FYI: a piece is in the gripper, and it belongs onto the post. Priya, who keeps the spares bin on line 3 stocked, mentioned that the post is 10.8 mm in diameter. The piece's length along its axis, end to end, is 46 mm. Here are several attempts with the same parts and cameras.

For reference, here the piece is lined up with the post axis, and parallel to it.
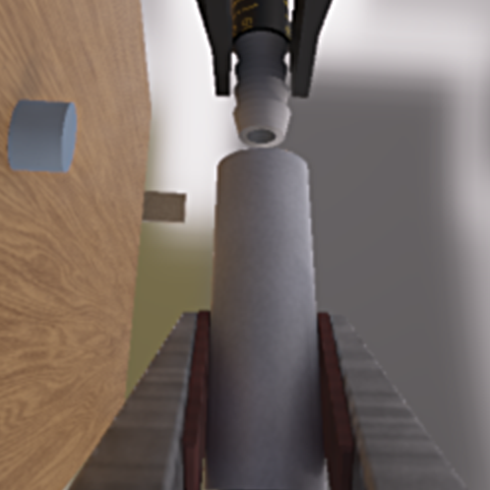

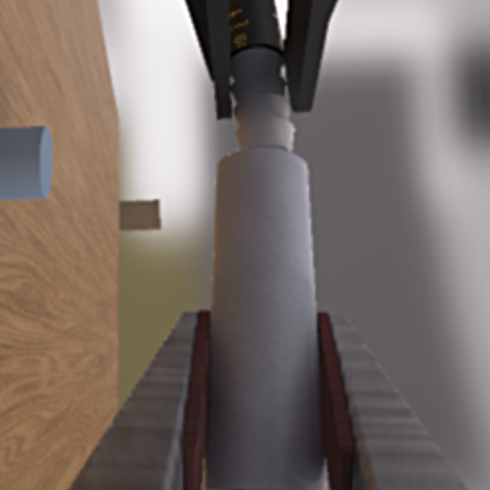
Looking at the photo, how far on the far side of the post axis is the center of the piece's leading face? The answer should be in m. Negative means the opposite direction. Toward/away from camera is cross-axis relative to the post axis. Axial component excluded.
-0.0007

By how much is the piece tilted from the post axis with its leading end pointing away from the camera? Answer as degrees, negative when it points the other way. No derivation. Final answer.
+1

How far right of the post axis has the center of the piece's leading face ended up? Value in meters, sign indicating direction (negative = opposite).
-0.0014

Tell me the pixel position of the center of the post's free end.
(267, 156)

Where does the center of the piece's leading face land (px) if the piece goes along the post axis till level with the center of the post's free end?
(260, 155)

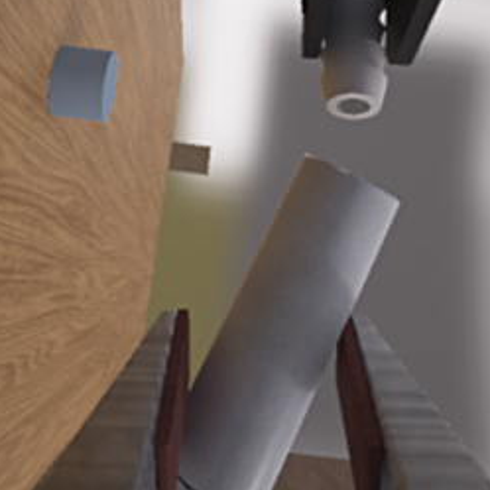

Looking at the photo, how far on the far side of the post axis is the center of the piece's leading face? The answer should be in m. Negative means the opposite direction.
+0.0040

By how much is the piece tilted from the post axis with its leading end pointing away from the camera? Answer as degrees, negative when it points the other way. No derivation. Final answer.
-17

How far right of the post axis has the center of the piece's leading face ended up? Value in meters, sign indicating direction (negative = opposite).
-0.0005

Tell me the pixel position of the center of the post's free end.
(353, 106)

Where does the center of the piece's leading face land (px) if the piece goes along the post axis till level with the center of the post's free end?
(350, 118)

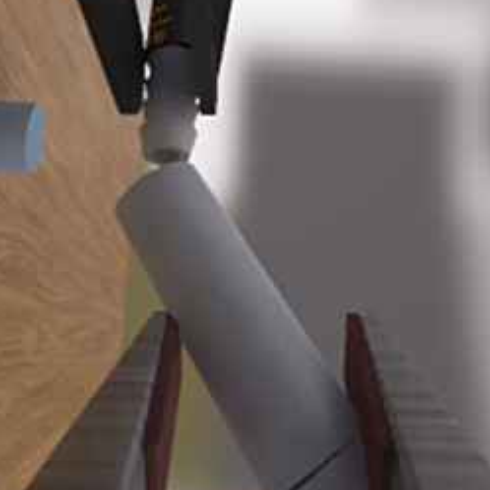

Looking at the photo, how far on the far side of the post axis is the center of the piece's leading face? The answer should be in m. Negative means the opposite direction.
+0.0012

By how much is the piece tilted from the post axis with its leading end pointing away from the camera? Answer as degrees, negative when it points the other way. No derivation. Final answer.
+7

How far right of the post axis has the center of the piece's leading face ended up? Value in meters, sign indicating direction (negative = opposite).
-0.0012

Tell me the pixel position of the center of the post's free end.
(166, 156)

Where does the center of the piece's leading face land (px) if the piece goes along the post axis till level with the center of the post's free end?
(159, 158)

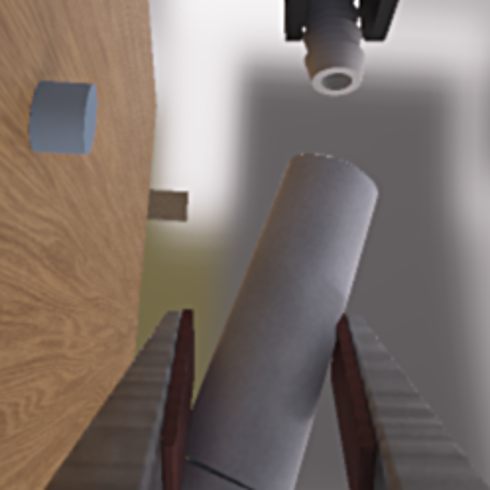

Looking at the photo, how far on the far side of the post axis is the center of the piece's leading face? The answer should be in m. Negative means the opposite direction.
+0.0104

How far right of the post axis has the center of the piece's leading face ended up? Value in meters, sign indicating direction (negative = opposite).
-0.0023

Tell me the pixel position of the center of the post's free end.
(336, 81)

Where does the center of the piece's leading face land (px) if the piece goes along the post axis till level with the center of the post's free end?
(326, 114)
